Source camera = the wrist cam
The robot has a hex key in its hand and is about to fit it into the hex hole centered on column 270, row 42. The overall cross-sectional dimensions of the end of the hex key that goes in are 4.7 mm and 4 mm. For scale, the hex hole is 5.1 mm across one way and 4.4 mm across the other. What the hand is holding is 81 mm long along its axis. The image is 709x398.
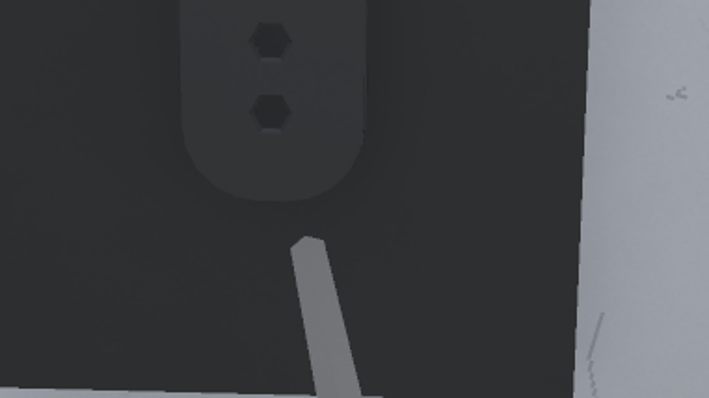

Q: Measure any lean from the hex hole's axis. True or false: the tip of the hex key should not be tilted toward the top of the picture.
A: True
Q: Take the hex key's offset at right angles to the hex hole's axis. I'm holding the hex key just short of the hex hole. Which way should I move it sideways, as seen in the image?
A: Left.
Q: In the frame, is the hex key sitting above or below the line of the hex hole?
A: Below
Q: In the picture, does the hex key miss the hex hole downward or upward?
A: It misses downward in the picture.
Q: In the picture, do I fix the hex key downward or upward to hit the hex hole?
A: Fix it upward in the picture.
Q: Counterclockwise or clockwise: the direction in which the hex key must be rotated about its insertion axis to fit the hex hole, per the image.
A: counterclockwise
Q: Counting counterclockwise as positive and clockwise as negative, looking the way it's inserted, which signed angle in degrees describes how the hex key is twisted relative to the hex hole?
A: -17.7°
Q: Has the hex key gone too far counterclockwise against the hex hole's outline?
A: No
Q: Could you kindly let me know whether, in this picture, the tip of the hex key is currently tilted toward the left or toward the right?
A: The tip is tilted toward the left.
